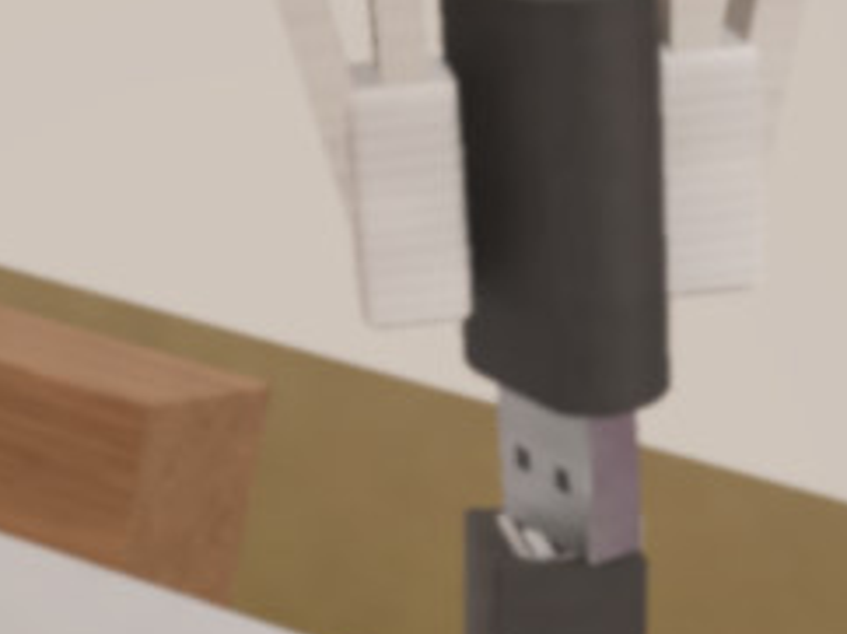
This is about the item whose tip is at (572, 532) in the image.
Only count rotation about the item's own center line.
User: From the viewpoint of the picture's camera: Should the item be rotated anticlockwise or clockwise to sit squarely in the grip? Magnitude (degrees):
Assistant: 25° clockwise
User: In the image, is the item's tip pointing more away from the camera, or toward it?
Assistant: Away
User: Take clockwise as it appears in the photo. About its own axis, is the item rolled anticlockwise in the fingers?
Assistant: Yes
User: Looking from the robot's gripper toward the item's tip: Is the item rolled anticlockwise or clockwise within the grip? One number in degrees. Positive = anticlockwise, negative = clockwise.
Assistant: 25
